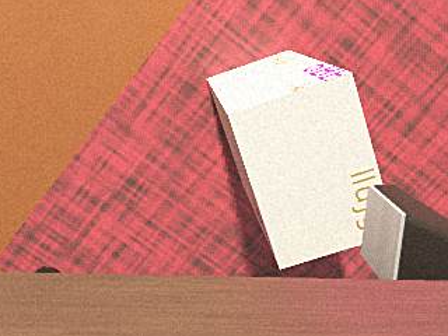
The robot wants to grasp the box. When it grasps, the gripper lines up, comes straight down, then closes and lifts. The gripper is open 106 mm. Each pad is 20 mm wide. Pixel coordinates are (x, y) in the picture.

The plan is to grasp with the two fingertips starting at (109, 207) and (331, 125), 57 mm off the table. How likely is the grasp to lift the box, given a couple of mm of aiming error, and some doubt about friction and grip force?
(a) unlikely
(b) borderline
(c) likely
a
